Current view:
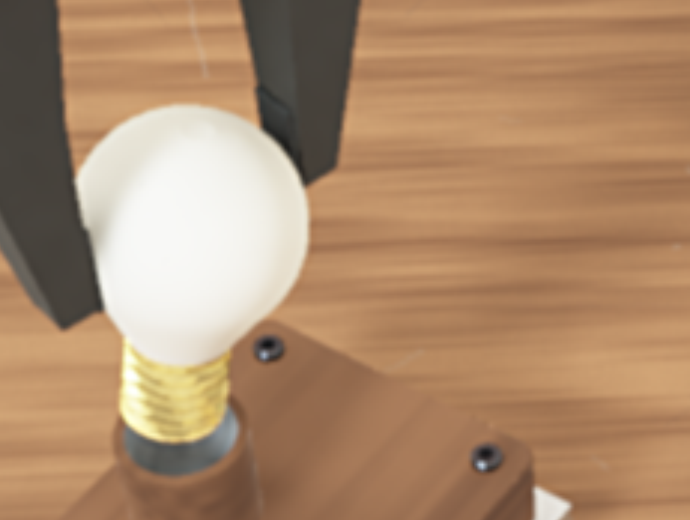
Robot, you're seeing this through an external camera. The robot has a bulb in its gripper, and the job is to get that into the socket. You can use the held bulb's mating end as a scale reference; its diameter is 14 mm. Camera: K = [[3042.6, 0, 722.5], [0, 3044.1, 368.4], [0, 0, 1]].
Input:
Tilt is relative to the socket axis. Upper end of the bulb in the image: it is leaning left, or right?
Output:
right
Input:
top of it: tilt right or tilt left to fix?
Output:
left
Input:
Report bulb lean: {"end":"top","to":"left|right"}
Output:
{"end":"top","to":"right"}
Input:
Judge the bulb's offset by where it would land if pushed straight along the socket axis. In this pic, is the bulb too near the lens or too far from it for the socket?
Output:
Too far
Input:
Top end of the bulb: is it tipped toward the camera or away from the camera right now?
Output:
away
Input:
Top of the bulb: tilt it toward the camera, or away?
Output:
Toward
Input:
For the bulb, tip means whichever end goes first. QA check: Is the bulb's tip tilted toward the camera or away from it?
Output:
The tip is tilted 5° toward the camera.
